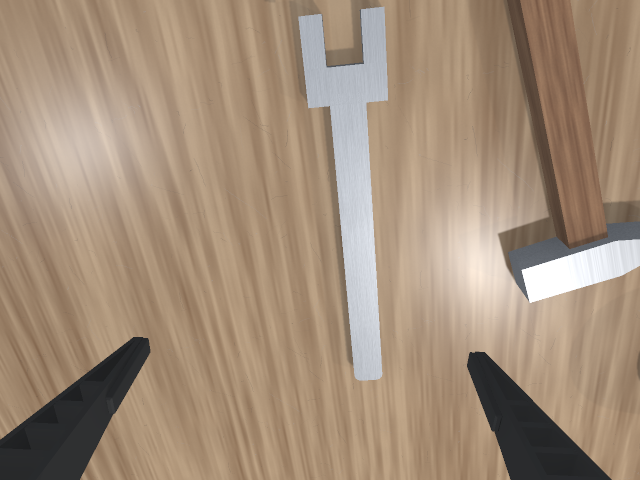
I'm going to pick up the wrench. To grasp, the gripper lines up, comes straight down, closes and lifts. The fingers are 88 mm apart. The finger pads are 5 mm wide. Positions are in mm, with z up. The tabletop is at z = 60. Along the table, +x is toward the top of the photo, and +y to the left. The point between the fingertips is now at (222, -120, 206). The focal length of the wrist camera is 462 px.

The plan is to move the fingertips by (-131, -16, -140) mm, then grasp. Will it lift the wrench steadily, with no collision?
No.

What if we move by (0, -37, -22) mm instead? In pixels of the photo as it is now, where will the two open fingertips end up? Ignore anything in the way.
(290, 304) and (568, 316)

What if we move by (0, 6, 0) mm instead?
(127, 344) and (444, 358)
